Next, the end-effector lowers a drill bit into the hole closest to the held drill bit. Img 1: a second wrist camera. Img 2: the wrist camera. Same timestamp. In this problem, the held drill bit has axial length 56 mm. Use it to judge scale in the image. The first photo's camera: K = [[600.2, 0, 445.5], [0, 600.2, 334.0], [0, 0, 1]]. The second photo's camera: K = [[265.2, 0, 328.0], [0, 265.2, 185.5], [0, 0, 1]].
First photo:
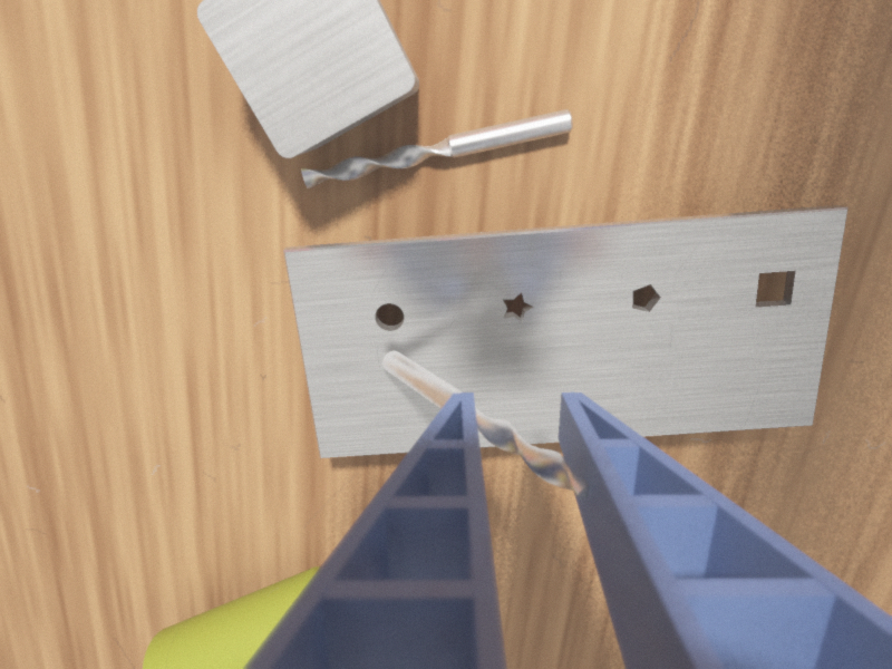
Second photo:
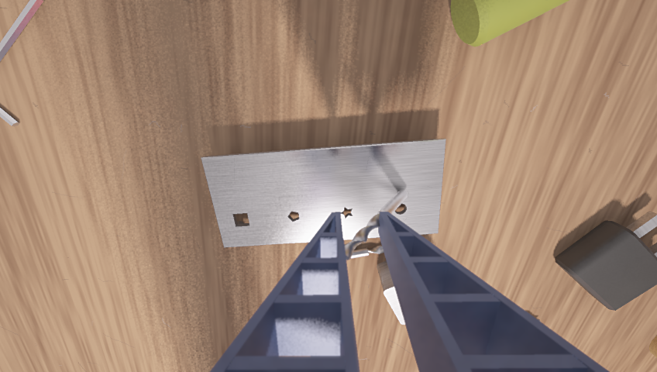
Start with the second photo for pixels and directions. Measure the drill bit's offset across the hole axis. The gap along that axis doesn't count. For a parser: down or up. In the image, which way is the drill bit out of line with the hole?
up
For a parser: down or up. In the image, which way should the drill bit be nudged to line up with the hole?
down
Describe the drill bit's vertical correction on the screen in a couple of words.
Move it down
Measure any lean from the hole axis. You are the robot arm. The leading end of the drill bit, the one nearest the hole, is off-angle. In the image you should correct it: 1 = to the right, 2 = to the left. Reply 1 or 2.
2
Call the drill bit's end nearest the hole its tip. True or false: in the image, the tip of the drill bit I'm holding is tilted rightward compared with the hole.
True
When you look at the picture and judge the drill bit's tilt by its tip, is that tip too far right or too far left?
The tip is too far right.
